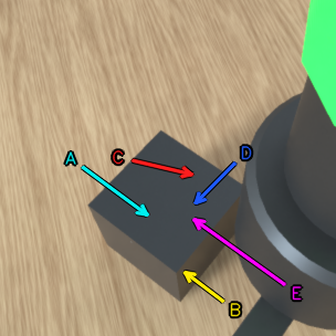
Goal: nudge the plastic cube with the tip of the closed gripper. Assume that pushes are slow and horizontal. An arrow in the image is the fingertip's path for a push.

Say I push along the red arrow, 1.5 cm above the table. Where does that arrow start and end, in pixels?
From [133, 160] to [191, 174]

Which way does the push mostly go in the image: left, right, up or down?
right

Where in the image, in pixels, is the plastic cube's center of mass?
[170, 218]

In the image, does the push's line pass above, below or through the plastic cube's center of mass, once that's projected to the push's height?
Above it

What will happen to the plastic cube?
It slides, and turns clockwise by about 35° (seen from above).
